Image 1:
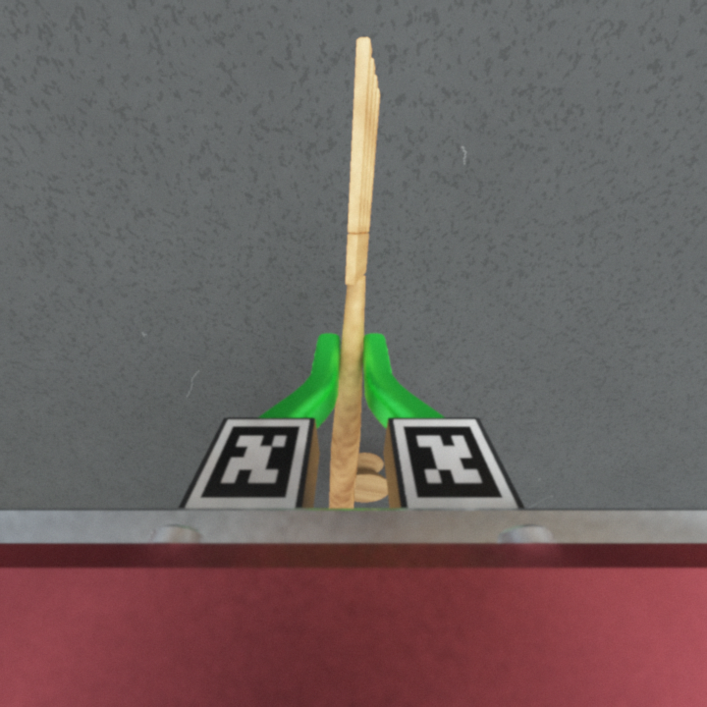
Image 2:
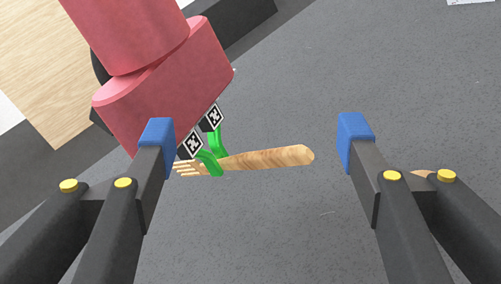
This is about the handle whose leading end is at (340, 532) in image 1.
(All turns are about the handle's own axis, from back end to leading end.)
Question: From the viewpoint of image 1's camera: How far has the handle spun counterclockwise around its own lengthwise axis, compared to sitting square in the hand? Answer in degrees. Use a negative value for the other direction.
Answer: -10.6
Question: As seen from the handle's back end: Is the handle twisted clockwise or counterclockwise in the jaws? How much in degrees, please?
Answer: 10.6° clockwise
